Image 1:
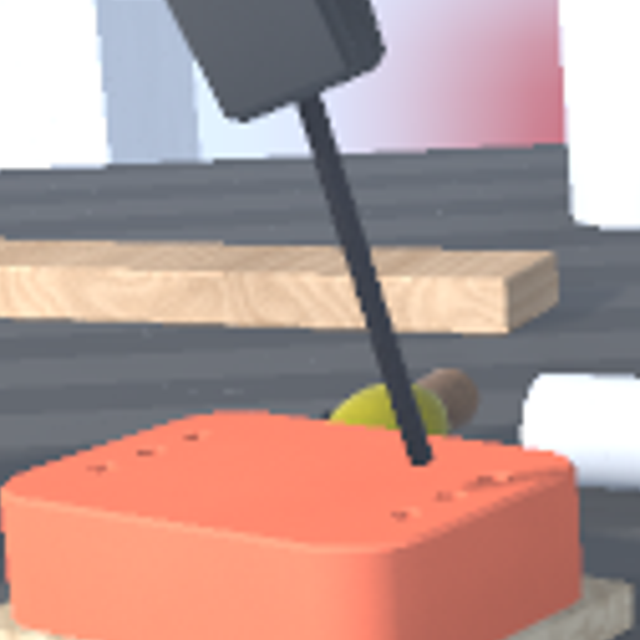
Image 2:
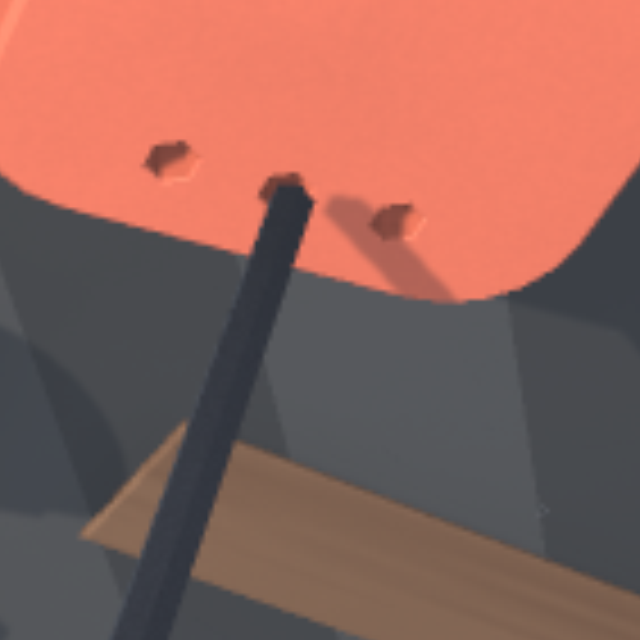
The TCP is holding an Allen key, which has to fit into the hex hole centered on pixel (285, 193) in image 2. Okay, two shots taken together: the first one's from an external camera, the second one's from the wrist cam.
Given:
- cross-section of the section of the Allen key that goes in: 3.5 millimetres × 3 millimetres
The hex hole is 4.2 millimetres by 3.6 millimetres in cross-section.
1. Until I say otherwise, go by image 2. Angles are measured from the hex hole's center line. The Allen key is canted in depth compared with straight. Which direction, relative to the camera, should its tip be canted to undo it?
Toward the camera
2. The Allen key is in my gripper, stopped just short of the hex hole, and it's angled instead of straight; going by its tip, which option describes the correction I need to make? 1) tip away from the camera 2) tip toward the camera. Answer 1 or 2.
2
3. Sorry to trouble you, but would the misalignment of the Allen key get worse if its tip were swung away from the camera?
Yes
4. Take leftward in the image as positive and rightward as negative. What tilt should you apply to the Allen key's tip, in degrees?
17°
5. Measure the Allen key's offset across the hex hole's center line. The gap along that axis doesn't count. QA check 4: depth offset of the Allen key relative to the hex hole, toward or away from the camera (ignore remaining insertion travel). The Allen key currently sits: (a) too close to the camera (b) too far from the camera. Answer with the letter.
a
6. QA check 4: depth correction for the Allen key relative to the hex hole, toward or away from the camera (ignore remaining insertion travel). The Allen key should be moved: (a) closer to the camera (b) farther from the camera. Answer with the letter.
b
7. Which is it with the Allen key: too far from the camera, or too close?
Too close to the camera, 3.6 mm.
